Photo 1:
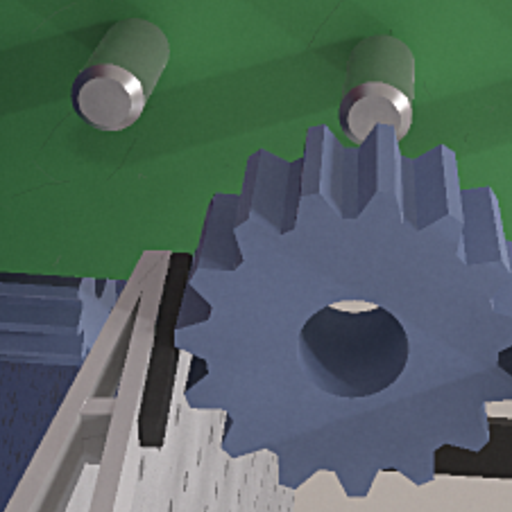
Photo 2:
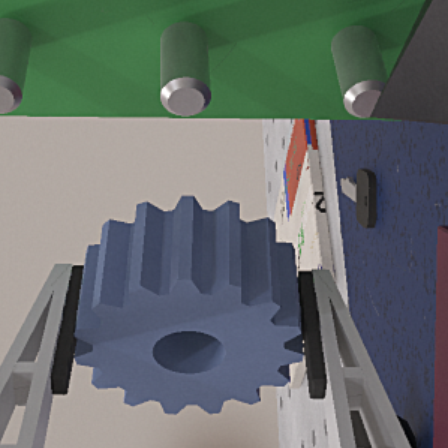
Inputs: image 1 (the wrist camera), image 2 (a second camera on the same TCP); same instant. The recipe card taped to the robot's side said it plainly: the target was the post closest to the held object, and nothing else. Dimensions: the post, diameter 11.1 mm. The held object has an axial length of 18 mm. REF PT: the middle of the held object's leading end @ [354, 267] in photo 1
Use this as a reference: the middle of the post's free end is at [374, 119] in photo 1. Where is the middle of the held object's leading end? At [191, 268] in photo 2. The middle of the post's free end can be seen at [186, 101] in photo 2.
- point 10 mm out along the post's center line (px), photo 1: [370, 147]
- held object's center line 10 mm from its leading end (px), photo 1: [353, 312]
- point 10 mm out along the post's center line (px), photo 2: [187, 132]
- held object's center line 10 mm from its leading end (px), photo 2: [190, 314]
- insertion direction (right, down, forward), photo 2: [-0.07, -0.64, 0.77]
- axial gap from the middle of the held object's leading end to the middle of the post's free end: 45.6 mm
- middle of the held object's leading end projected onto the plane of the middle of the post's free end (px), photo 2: [185, 104]
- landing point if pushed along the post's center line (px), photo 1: [374, 115]
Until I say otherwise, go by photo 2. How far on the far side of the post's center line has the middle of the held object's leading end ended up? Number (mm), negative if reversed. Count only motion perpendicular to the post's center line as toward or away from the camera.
+0.8
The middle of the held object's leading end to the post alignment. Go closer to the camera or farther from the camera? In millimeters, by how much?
0.8 mm closer
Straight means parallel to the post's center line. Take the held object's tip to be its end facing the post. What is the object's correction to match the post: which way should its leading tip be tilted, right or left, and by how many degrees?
Left, 3 degrees
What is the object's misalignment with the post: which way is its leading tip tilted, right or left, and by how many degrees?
Right, 3 degrees
